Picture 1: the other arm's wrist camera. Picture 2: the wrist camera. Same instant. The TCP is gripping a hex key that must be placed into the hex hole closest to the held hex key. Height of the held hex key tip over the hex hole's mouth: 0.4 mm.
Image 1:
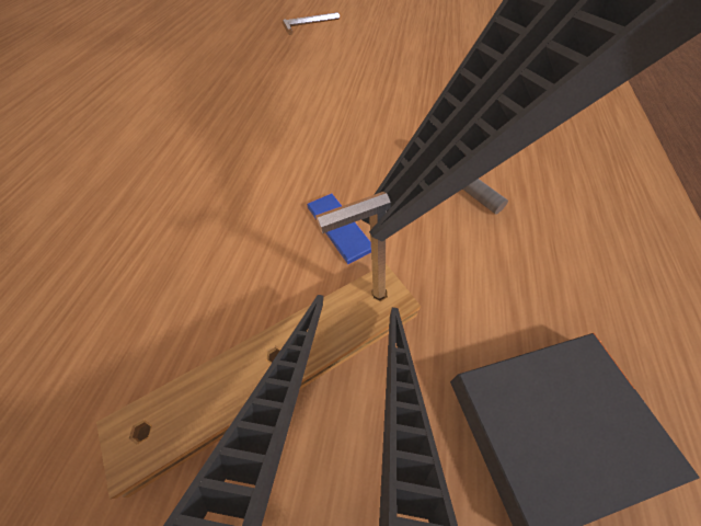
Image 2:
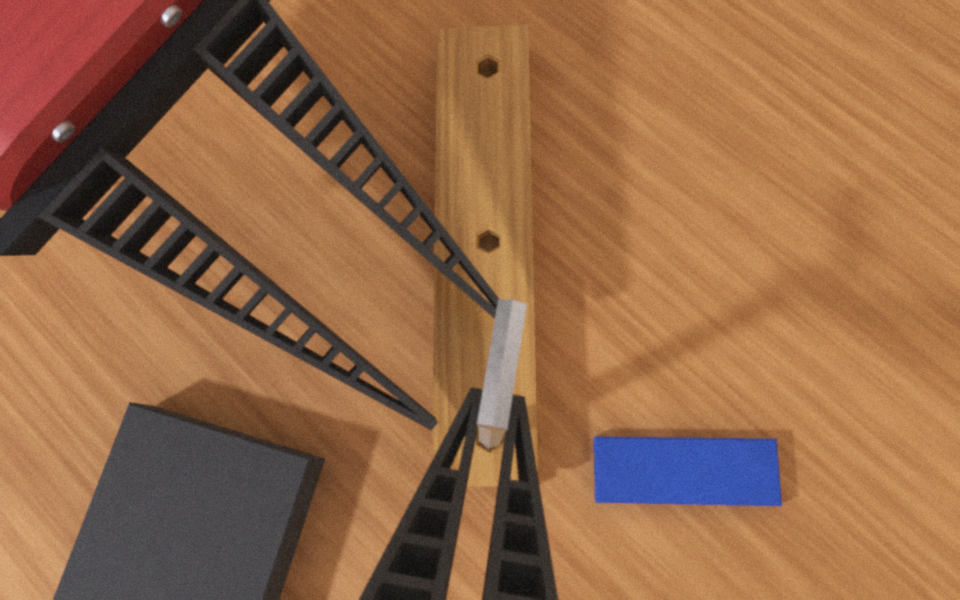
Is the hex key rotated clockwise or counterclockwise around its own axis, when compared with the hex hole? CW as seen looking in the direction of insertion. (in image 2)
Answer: clockwise
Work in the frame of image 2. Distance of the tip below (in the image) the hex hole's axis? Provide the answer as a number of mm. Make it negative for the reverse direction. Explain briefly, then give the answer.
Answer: Tip at [490, 437], hex hole at [490, 436]
Gap along the axis ≈ 0.4 mm
Pushed straight in, it lands at [490, 437]
Its miss has a component of 0.2 px toward the bottom of the picture
Scale that way ≈ 3.69 px/mm
Offset = 0.2 / 3.69 = 0.1 mm
Answer: 0.1
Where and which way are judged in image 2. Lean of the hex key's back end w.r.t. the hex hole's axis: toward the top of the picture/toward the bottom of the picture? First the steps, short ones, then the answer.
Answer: Tip at [490, 437]
50 mm back along its center line: [493, 416]
If it were straight, that would be at [475, 428]
The difference has a component of 12.0 px toward the top of the picture
At about 4.91 px/mm, that's 12.0 / 4.91 = 2.4 mm
Its back end leans asin(2.4 / 50) = 3° that way, so its tip points toward the bottom of the picture
Answer: up
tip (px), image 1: [379, 293]
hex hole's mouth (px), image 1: [379, 293]
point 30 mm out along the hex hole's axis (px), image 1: [384, 260]
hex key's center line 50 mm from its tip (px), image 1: [378, 225]
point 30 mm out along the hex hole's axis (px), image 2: [482, 432]
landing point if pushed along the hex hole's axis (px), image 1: [379, 293]
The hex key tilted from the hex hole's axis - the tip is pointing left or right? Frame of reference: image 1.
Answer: right
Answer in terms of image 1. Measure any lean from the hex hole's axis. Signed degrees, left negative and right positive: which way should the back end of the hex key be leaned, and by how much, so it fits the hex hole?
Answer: +5°
